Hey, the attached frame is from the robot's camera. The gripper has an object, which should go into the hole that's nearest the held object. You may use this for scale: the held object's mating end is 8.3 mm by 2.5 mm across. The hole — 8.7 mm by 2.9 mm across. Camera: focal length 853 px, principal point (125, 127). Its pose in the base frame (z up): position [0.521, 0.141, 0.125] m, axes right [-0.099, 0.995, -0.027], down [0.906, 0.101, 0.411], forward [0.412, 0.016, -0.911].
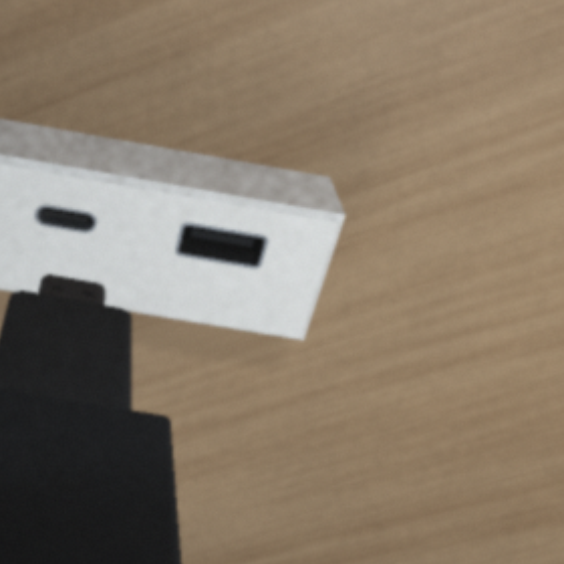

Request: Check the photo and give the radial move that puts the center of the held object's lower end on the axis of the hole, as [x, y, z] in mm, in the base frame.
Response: [3.8, -2.7, 0.0]
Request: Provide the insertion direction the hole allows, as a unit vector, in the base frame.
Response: [0.00, 0.00, -1.00]
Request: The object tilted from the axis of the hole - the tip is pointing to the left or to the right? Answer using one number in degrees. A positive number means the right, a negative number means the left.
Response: 0
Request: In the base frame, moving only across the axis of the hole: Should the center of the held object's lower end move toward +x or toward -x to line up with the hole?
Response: +x
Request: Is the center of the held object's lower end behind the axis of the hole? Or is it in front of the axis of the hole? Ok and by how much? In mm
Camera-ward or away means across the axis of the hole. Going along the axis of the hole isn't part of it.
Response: In front, 4 mm
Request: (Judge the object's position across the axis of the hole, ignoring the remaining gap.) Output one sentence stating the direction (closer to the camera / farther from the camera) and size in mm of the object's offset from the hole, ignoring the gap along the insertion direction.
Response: The object is 4 mm closer to the camera.
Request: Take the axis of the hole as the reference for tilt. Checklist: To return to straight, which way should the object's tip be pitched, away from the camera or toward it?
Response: The tip should be pitched 5° toward the camera.
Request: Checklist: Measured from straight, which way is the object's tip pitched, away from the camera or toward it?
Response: The tip is pitched 5° away from the camera.
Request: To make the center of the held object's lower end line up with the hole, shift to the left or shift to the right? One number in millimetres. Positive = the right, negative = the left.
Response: -2
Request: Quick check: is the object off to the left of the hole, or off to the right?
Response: It's off to the right.
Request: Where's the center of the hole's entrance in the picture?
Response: (65, 218)
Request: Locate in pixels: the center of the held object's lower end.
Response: (73, 286)
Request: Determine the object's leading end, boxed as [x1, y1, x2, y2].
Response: [40, 273, 105, 298]
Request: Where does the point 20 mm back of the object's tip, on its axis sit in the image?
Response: (60, 383)
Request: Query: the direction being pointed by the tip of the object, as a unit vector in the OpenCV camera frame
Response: [0.01, -0.33, 0.95]
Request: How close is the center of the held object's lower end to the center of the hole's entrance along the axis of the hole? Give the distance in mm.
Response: 22 mm
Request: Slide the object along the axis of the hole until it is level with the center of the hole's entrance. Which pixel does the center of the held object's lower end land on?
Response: (85, 198)
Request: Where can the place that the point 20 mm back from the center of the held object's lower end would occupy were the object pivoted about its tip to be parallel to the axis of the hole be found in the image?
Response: (57, 398)
